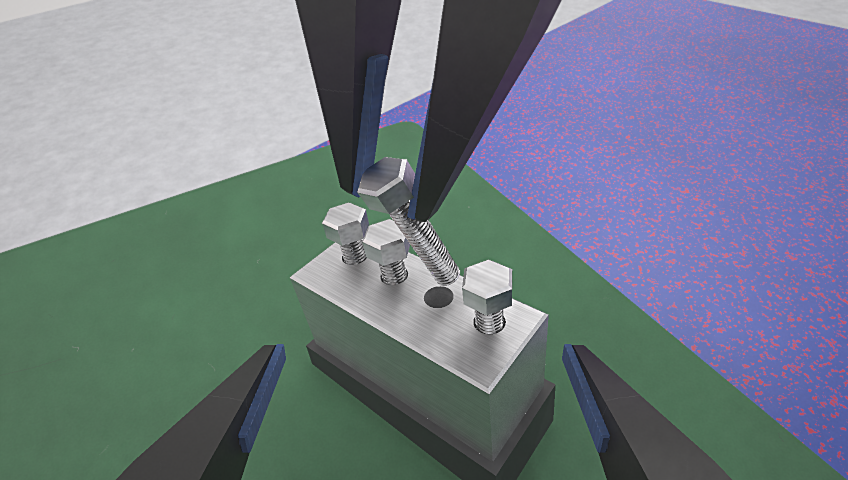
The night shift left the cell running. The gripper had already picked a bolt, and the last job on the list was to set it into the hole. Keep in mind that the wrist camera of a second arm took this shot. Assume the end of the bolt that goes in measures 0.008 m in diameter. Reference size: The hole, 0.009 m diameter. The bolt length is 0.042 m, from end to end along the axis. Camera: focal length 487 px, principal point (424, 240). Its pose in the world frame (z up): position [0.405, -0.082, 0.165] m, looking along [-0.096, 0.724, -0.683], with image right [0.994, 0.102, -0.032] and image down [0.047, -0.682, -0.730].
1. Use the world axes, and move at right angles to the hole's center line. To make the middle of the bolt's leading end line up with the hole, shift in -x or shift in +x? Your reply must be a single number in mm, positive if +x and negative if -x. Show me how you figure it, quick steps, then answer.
Move right ≈ -3.6 mm, along [0.98, 0.17, 0.08]
Move away from the camera ≈ -3.8 mm, along [-0.16, 0.98, -0.07]
x: -3.6 × 0.98 + -3.8 × -0.16 = -2.9 mm
So: -2.9
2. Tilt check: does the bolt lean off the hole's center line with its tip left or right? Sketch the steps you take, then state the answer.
Tip at (448, 275)
30 mm back along its center line: (403, 208)
If it were straight, that would be at (438, 192)
The difference has a component of 36.6 px left
At about 3.86 px/mm, that's 36.6 / 3.86 = 9.5 mm
Its back end leans asin(9.5 / 30) = 18° that way, so its tip points right
So: Right
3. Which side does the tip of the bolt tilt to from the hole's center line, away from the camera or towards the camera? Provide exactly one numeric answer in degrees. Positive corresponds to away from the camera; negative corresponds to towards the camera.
+6
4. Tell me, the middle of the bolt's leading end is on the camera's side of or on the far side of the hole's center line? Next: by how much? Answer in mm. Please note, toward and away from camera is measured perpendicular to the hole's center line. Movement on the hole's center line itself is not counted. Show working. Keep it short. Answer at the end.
Tip at (448, 275), hole at (438, 296)
Gap along the axis ≈ 4.6 mm
Pushed straight in, it lands at (449, 286)
Its miss has a component of 9.1 px away from the camera
Scale that way ≈ 2.37 px/mm
Offset = 9.1 / 2.37 = 3.8 mm
So: Far side, 3.8 mm
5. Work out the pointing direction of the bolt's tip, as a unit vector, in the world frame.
[0.38, 0.09, -0.92]
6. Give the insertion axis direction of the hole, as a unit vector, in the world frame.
[0.09, -0.06, -0.99]
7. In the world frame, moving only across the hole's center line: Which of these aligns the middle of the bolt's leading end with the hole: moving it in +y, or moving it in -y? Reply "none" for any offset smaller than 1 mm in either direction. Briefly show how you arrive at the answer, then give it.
Move right ≈ -3.6 mm, along [0.98, 0.17, 0.08]
Move away from the camera ≈ -3.8 mm, along [-0.16, 0.98, -0.07]
y: -3.6 × 0.17 + -3.8 × 0.98 = -4.3 mm
So: -y
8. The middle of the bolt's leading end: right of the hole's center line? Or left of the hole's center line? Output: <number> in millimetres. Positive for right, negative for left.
+3.6
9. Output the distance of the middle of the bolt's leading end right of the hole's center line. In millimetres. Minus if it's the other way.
+3.6
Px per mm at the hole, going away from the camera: 2.4
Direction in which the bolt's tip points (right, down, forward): [0.42, 0.63, 0.66]
